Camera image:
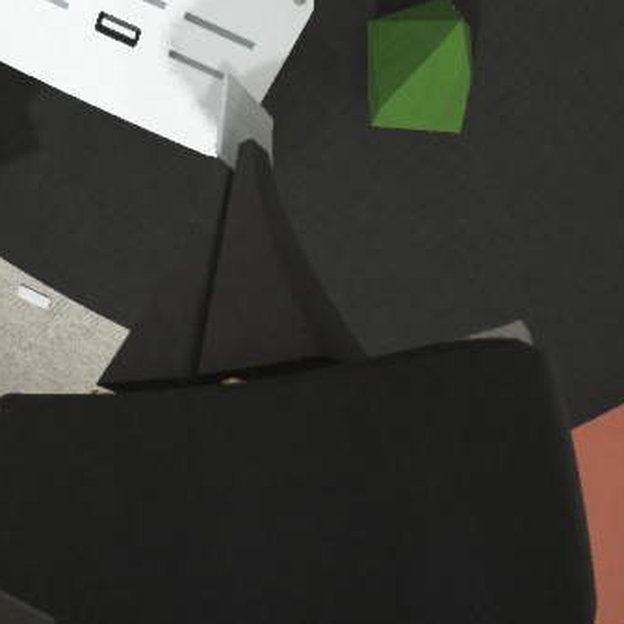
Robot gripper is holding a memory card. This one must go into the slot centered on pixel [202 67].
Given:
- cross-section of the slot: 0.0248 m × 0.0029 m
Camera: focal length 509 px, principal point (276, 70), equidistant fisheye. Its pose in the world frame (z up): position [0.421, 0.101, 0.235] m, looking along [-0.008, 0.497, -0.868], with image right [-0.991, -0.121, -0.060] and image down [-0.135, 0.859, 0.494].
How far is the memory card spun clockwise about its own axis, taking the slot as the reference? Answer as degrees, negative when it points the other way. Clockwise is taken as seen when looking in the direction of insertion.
31

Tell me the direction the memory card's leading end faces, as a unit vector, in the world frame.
[0.08, -0.18, -0.98]

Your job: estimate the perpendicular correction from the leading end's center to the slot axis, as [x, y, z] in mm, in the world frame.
[17.3, -2.4, 0.0]

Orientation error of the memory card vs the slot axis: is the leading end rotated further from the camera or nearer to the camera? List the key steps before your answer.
Leading end at (249, 96)
10 mm back along its center line: (247, 119)
If it were straight, that would be at (245, 114)
The difference has a component of 4.4 px further from the camera
At about 2.67 px/mm, that's 4.4 / 2.67 = 1.6 mm
Its tail end leans asin(1.6 / 10) = 9° that way, so its leading end points nearer to the camera
=> Nearer

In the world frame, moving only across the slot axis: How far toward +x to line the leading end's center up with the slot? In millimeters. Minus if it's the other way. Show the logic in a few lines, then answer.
Move to the right ≈ -17.4 mm, along [-0.99, 0.17, 0.00]
Move further from the camera ≈ 0.5 mm, along [0.17, 0.99, 0.00]
x: -17.4 × -0.99 + 0.5 × 0.17 = 17.3 mm
=> 17.3

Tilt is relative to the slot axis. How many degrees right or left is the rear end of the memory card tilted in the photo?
6° right.
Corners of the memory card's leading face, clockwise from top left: (223, 74), (229, 71), (272, 117), (267, 119)
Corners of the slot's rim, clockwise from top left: (170, 49), (237, 79), (233, 85), (167, 56)
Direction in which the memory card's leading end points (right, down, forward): [0.00, -0.65, 0.76]
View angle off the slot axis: 32°
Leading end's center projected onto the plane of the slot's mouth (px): (252, 80)
